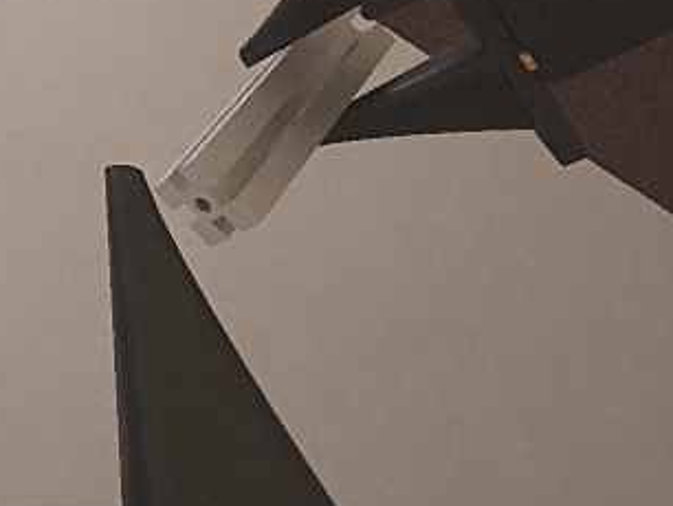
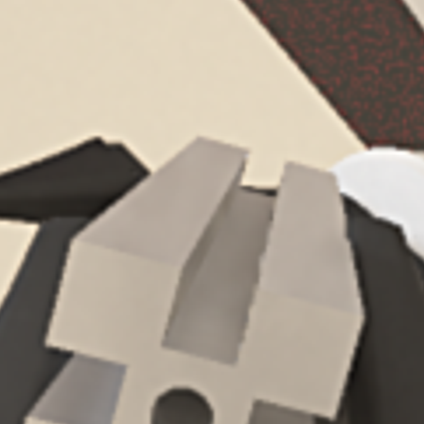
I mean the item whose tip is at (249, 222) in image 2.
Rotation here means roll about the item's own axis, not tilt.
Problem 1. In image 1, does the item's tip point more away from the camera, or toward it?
toward

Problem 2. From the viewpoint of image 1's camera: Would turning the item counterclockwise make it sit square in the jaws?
no
